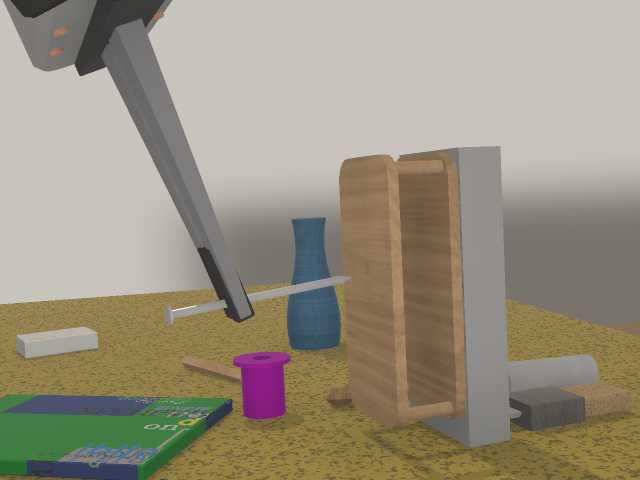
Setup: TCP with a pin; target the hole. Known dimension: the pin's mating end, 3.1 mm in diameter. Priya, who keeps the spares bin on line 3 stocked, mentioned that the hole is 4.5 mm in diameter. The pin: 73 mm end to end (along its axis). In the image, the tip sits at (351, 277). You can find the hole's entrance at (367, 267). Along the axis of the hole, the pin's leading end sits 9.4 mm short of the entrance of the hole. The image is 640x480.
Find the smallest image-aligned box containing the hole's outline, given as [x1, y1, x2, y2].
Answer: [364, 262, 369, 273]
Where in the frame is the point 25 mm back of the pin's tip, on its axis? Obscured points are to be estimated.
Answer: (292, 289)
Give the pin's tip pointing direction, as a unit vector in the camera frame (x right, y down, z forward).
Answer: [0.90, -0.16, 0.42]
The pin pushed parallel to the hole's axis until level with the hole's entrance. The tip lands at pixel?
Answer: (373, 275)
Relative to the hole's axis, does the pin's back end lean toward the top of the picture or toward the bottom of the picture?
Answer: Down
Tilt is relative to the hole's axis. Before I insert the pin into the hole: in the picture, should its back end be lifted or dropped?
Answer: Lifted
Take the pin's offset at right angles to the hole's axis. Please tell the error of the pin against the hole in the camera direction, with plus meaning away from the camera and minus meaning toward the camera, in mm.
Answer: -5.8 mm
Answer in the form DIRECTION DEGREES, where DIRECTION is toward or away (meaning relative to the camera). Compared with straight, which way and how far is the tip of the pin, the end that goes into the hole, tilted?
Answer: away 4
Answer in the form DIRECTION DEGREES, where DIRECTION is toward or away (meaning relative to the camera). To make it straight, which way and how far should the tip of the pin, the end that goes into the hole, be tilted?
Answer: toward 4
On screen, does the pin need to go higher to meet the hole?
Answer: Yes
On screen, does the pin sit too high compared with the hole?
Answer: No
